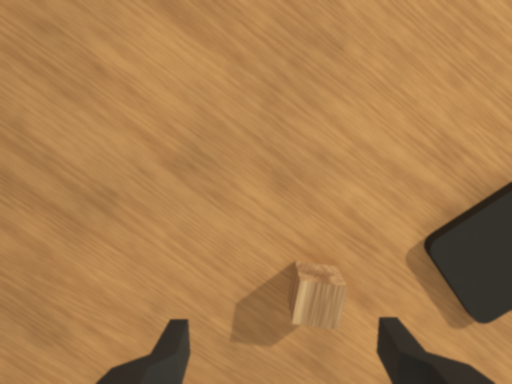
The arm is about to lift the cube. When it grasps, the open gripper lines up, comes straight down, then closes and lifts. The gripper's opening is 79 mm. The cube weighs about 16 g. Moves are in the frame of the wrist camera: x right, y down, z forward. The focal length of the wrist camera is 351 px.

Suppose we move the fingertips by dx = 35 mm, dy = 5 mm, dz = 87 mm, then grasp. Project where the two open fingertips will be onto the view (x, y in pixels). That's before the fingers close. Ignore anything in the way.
(265, 290) and (384, 289)

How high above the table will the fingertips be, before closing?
16 mm

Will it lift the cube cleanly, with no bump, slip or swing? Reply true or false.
true
